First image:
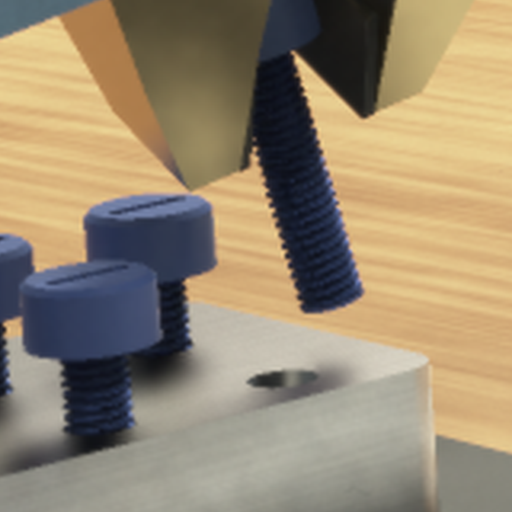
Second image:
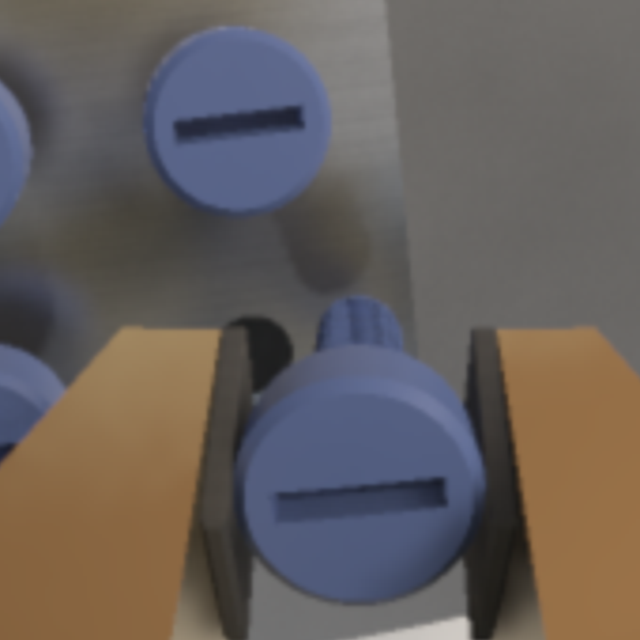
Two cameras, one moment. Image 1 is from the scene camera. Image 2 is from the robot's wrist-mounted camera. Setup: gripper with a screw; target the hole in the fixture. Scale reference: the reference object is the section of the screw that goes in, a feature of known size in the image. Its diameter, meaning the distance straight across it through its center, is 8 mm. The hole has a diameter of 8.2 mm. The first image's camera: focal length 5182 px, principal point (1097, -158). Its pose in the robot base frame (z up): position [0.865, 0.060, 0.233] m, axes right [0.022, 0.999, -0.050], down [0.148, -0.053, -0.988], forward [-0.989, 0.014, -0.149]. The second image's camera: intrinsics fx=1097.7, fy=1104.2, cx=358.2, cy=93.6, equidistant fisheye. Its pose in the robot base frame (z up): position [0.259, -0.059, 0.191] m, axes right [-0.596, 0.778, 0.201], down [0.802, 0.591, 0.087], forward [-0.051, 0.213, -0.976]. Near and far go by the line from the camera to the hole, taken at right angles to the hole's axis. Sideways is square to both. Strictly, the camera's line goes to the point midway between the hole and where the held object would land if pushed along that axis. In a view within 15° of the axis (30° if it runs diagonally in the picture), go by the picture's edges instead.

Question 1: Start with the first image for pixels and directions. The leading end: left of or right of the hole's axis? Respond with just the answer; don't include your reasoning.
Right
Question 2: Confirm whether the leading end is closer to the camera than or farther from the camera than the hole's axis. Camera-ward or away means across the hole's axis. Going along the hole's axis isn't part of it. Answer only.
Farther
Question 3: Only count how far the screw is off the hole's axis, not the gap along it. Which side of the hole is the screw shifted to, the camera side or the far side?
The far side, 7.7 mm.
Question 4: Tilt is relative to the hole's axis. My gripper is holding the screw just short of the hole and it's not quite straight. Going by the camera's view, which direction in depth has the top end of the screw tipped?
Toward the camera
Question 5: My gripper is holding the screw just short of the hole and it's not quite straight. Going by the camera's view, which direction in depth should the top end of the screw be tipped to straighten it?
Away from the camera
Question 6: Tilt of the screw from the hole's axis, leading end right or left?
Right
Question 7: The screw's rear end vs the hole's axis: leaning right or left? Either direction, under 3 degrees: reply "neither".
Left
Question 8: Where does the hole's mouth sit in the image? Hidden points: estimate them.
(282, 378)
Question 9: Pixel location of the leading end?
(332, 301)
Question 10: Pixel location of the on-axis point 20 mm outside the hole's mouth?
(269, 209)
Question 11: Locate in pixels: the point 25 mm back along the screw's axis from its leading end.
(273, 102)
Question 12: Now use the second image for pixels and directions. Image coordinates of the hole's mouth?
(252, 355)
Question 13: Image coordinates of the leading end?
(358, 335)
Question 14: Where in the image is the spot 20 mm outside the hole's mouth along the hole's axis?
(279, 431)
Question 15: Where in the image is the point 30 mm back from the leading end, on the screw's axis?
(358, 445)
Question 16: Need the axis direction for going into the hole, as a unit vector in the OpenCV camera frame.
[-0.20, -0.09, 0.98]
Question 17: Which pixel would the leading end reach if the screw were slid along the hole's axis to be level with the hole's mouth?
(345, 315)
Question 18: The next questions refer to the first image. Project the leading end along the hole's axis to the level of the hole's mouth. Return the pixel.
(336, 358)
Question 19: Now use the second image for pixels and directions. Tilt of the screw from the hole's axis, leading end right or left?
Right
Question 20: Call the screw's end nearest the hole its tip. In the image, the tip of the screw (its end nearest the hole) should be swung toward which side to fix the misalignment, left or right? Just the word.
left
